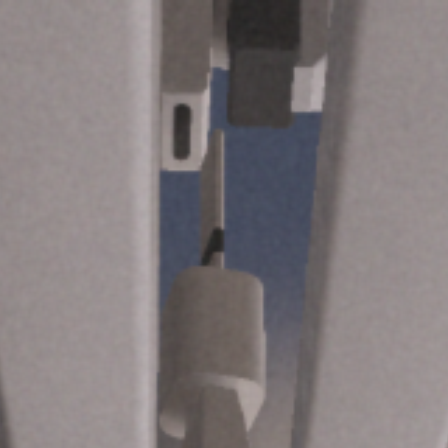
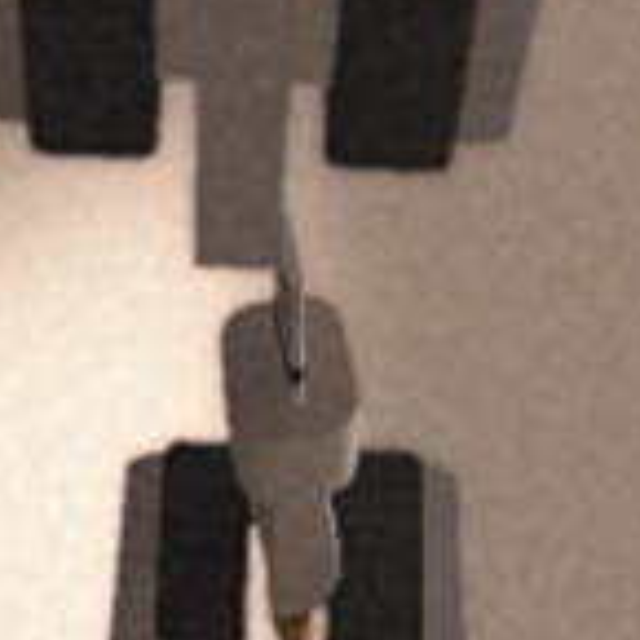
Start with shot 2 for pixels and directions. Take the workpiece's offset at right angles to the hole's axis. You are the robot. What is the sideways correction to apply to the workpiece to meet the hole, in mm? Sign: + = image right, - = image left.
-2.5 mm

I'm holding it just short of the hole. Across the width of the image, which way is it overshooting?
To the right.

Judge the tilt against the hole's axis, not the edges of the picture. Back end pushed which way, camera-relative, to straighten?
Toward the camera.

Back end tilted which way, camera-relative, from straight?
Away from the camera.

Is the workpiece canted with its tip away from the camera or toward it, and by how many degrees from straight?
Tip toward the camera, 9°

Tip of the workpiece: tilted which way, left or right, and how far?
2° to the left

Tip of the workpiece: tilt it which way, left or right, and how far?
2° to the right

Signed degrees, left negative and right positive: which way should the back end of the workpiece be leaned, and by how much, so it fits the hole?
-2°
